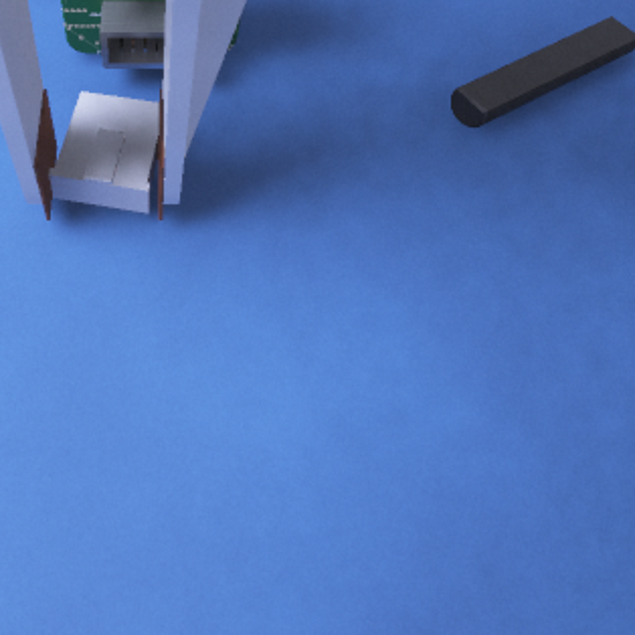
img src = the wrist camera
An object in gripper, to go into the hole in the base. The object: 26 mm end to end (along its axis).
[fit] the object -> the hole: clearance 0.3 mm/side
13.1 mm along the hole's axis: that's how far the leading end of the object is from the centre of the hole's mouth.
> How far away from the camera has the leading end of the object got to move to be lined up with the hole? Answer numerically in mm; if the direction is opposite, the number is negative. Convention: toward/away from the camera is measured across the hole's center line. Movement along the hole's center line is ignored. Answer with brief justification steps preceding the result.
Leading end at (123, 108), hole at (150, 50)
Gap along the axis ≈ 13.1 mm
Pushed straight in, it lands at (124, 70)
Its miss has a component of 19.7 px further from the camera
Scale that way ≈ 2.81 px/mm
Offset = 19.7 / 2.81 = 7.0 mm
Final answer: -7.0
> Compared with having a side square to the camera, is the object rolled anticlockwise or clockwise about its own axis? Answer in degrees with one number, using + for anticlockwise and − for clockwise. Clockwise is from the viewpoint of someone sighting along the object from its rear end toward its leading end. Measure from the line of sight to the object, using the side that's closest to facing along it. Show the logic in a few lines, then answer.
Across its leading end, its midline runs from (82, 102) to (165, 114)
Square to the camera, that would run from (82, 96) to (164, 120)
So it's rolled about 12° anticlockwise
Final answer: 12
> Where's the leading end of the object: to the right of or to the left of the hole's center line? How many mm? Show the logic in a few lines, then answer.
Leading end at (123, 108), hole at (150, 50)
Gap along the axis ≈ 13.1 mm
Pushed straight in, it lands at (124, 70)
Its miss has a component of 26.1 px to the left
Scale that way ≈ 3.92 px/mm
Offset = 26.1 / 3.92 = 6.7 mm
Final answer: left, 6.7 mm
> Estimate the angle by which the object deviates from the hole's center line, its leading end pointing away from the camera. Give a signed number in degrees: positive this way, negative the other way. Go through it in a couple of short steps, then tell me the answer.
Leading end at (123, 108)
20 mm back along its center line: (105, 172)
If it were straight, that would be at (122, 174)
The difference has a component of 0.9 px nearer to the camera
At about 2.5 px/mm, that's 0.9 / 2.5 = 0.4 mm
Its rear end leans asin(0.4 / 20) = 1° that way, so its leading end points further from the camera
Final answer: 1
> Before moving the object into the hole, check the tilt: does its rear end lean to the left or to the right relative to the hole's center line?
left
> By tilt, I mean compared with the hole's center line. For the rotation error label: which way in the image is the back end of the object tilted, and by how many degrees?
Left, 11°
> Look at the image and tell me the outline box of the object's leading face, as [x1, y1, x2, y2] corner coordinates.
[81, 90, 165, 125]
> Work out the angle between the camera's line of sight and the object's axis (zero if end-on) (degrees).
49°
